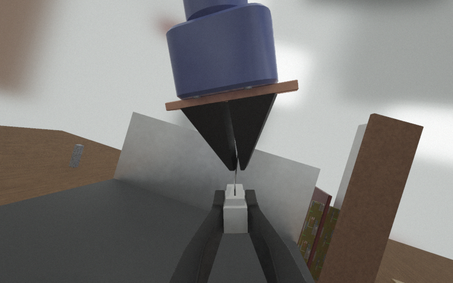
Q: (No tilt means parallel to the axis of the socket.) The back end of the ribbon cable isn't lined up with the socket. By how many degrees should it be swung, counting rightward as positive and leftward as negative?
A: -8°
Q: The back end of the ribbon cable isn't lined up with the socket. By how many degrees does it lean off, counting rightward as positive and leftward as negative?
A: +8°
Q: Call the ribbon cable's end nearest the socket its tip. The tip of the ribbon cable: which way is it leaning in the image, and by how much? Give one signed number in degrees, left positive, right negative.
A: 8°
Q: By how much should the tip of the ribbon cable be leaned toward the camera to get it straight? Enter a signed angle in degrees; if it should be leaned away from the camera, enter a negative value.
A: -6°
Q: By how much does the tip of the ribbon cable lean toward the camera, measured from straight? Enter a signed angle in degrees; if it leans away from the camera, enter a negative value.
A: 6°
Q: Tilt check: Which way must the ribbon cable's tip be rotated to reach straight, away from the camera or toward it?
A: The tip must be rotated 6° away from the camera.
